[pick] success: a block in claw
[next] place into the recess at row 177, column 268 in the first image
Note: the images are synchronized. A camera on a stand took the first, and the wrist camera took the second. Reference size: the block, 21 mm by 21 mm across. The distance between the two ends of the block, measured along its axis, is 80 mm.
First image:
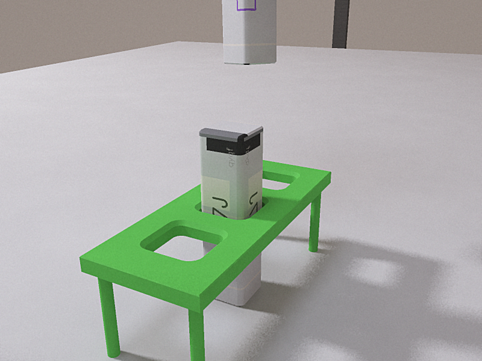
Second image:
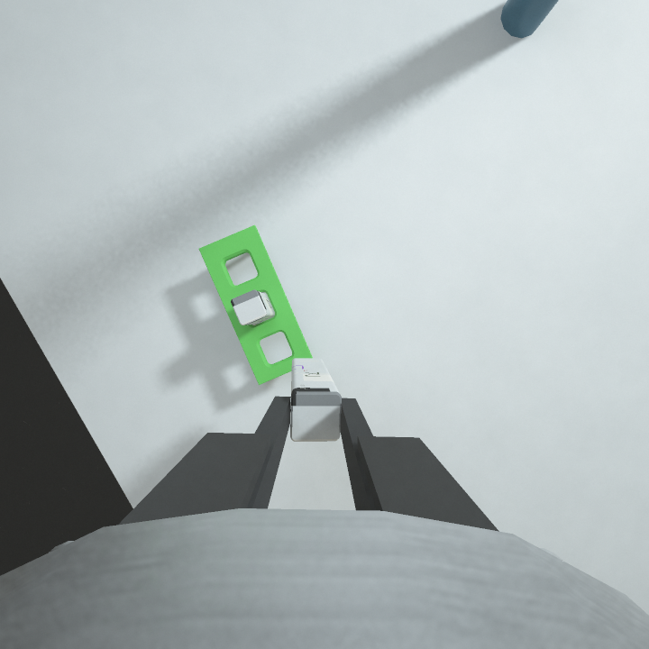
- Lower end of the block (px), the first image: (249, 63)
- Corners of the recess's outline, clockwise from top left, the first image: (236, 180), (257, 166), (298, 173), (279, 189)
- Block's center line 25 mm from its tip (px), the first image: (249, 12)
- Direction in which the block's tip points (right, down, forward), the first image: [0.02, 0.96, 0.29]
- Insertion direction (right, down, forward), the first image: [0.00, 0.93, 0.37]
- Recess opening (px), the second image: (275, 348)
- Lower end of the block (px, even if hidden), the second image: (307, 373)
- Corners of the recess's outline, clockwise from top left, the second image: (256, 341), (282, 330), (293, 355), (268, 366)
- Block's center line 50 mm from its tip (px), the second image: (311, 395)
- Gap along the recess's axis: 52.2 mm
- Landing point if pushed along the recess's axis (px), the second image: (309, 361)
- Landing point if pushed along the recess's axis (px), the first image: (249, 158)

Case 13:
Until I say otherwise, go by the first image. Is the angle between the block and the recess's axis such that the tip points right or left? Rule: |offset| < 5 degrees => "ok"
ok

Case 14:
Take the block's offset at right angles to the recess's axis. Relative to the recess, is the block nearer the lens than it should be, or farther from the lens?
Farther

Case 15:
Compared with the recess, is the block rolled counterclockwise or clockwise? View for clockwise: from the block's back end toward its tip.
Clockwise

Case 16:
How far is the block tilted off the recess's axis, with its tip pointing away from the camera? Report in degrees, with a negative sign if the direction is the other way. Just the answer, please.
-5

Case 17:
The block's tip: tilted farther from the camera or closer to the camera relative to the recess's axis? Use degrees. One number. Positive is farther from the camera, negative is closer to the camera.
-5
